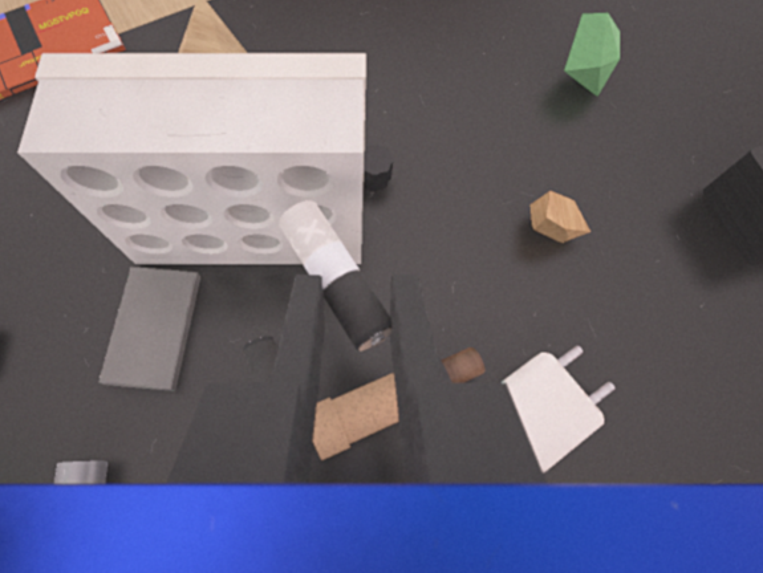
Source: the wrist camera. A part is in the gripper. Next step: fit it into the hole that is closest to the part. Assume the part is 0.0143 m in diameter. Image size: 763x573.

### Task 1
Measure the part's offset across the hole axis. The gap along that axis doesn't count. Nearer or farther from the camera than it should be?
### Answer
nearer

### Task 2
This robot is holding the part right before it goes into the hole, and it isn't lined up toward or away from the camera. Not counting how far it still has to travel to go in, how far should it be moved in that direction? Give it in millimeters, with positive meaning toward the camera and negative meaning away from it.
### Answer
-1.9 mm

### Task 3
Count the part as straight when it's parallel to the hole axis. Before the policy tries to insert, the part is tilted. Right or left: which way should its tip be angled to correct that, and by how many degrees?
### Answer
Right, 31.4 degrees

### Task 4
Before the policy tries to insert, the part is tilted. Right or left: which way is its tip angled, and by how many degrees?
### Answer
Left, 31.4 degrees

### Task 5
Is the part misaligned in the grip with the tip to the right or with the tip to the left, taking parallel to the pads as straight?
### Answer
left
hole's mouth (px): (305, 182)
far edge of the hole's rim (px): (304, 194)
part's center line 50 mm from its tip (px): (377, 339)
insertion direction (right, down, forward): [0.00, -0.93, 0.36]
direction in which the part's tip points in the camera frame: [-0.52, -0.81, 0.28]
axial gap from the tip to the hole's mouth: 14.0 mm
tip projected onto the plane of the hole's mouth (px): (299, 178)
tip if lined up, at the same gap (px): (303, 217)
